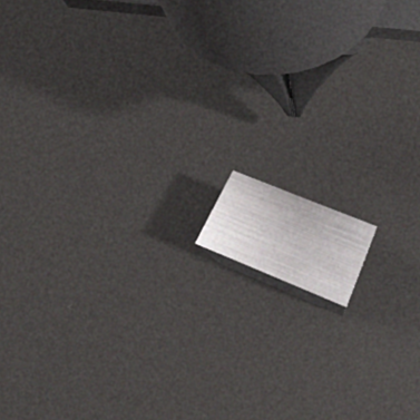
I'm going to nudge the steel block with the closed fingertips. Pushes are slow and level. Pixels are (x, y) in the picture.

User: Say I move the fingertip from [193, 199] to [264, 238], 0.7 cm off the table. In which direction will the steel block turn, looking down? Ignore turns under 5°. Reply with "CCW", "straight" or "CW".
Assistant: straight

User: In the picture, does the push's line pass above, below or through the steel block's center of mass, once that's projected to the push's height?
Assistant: Through it

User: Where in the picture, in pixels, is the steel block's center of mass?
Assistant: [291, 247]

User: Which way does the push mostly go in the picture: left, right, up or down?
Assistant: right
